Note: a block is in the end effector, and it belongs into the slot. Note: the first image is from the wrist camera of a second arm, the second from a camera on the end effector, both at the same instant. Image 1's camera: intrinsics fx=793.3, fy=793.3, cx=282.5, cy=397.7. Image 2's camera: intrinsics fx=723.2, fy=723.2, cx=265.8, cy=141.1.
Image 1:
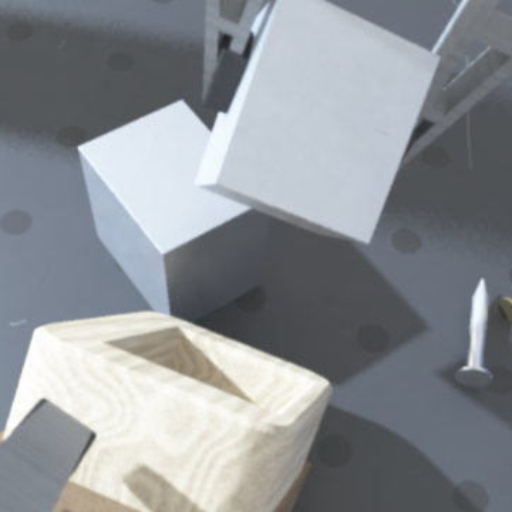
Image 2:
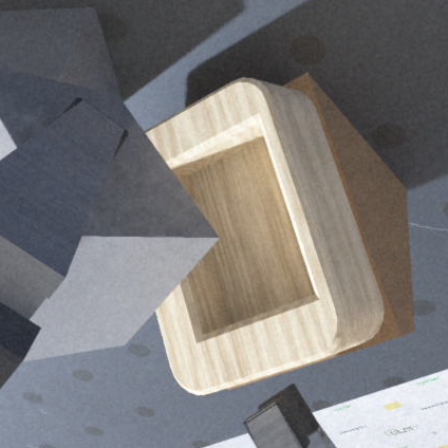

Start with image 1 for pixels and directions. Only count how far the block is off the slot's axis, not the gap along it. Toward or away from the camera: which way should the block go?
Toward the camera
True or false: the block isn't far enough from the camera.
False
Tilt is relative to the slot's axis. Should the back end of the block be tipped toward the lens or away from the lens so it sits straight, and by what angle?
Toward the lens, 3°
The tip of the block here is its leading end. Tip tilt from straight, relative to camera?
3° toward the camera.
